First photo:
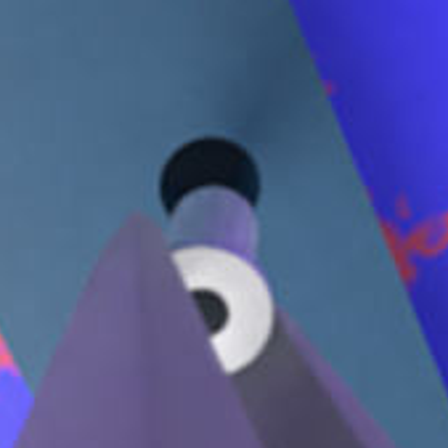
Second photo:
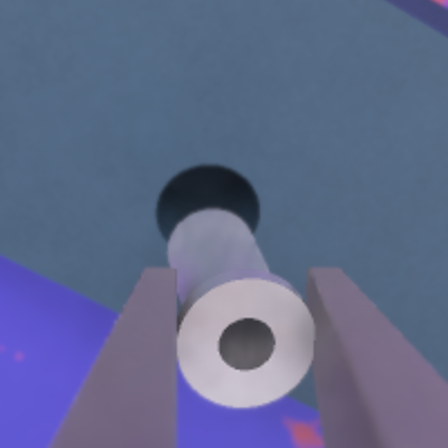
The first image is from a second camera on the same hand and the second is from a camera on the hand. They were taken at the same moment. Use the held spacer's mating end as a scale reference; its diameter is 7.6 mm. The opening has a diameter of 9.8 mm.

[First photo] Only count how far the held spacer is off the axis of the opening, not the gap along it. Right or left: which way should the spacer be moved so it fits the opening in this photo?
right
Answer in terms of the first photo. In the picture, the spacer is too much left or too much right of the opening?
Too much left
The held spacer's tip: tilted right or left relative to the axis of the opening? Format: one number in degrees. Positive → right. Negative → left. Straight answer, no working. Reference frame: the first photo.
7
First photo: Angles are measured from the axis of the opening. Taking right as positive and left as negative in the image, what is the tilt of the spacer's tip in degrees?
7°
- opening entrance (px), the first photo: (210, 186)
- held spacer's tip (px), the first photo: (213, 228)
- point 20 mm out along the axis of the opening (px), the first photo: (227, 252)
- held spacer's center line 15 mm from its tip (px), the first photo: (205, 290)
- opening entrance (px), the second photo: (208, 212)
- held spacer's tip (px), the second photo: (211, 251)
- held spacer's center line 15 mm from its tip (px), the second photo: (237, 319)
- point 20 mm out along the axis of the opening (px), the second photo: (220, 314)
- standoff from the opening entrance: 10.3 mm
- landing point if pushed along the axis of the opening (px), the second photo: (205, 203)
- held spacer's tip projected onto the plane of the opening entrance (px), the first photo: (205, 196)
